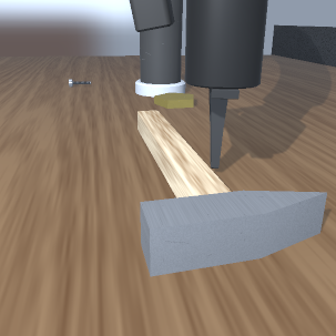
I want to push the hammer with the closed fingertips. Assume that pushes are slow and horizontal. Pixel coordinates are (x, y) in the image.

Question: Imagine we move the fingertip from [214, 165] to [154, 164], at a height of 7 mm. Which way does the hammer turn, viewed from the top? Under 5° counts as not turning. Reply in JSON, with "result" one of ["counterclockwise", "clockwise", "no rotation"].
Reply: {"result": "counterclockwise"}
